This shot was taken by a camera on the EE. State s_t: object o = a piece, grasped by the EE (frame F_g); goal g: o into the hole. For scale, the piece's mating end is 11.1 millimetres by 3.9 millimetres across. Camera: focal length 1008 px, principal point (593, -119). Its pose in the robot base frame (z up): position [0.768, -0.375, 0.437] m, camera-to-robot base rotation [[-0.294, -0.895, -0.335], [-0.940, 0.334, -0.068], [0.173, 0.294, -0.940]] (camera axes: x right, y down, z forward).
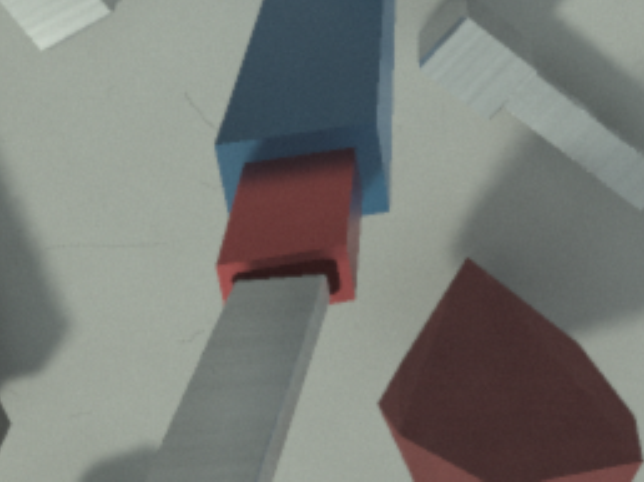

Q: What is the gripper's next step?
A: Tilt the piece's back end 8.2 degrees right and 2.8 degrees towards the camera, pivoting on its leading end. Shift the piece 0.9 mm away from the camera. Then slide it straight in.
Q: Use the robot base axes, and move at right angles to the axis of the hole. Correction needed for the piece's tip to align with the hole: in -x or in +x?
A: -x
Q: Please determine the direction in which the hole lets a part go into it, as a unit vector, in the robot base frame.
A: [0.00, 0.00, -1.00]
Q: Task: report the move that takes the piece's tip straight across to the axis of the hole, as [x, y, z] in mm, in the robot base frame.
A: [-0.9, 0.3, 0.0]
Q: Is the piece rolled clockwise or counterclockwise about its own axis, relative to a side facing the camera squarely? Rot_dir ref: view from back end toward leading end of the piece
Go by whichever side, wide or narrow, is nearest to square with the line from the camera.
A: Counterclockwise
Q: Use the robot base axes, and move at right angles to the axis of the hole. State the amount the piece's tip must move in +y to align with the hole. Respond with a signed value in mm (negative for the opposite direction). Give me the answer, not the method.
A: 0.3
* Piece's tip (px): (284, 287)
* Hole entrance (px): (286, 283)
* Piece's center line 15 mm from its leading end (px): (246, 385)
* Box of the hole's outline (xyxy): [229, 256, 342, 310]
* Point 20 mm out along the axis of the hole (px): (265, 412)
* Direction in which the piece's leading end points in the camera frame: [-0.02, -0.31, 0.95]
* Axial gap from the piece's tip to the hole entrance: 1.9 mm
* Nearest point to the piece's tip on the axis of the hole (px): (285, 294)
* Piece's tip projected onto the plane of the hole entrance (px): (285, 276)
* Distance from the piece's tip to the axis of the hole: 1.0 mm
